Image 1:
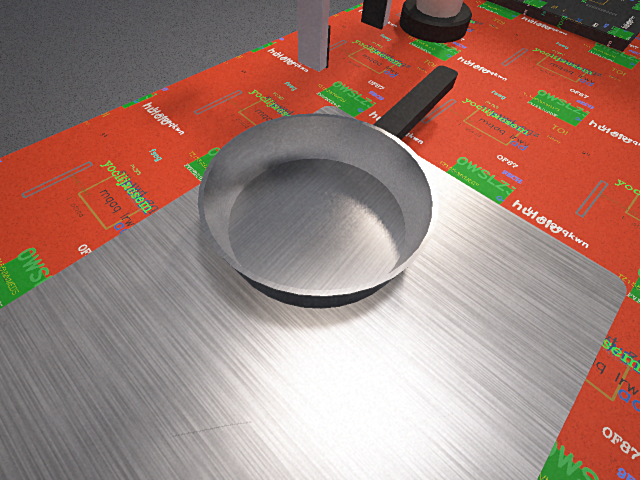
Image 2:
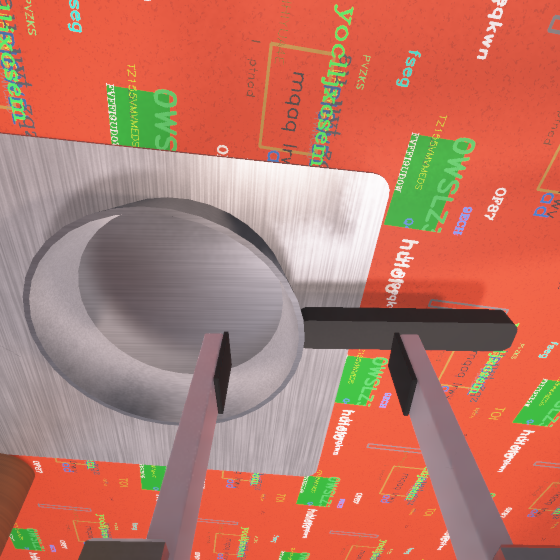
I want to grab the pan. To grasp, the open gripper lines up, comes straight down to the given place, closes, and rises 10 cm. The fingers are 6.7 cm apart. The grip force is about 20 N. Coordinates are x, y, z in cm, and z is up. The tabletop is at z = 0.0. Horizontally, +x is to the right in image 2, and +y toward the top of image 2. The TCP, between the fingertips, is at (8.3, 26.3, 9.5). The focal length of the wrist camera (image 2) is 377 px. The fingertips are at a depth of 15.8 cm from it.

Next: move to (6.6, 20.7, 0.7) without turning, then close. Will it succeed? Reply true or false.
false

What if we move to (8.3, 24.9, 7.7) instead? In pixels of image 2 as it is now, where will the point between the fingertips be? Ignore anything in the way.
(307, 344)

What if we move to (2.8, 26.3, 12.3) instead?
(161, 398)
